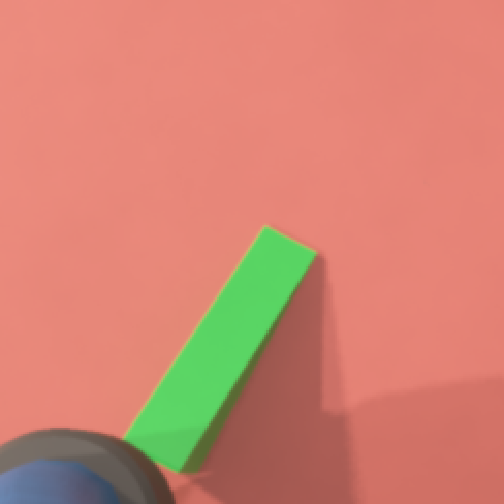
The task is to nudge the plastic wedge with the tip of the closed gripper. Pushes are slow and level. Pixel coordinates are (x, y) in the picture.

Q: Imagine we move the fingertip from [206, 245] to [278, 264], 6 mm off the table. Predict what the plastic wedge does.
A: It slides, and turns clockwise by about 20° (seen from above).
